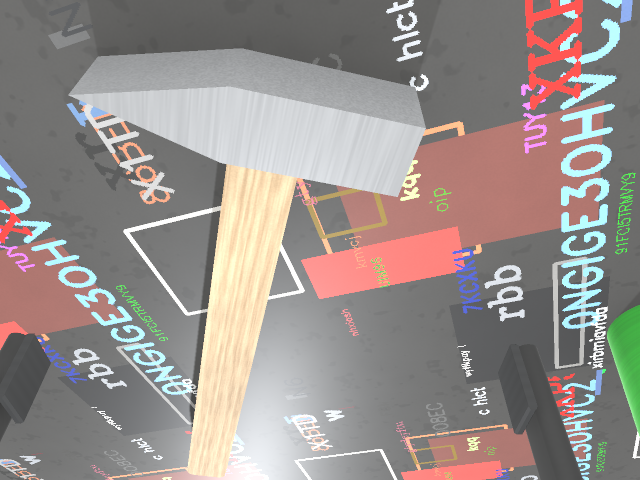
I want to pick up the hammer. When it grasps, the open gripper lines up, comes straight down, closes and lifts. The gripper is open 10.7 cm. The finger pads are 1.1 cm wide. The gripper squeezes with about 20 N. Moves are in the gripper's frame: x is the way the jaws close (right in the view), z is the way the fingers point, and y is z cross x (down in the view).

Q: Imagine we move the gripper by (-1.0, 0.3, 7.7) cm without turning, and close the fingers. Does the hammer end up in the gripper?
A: Yes
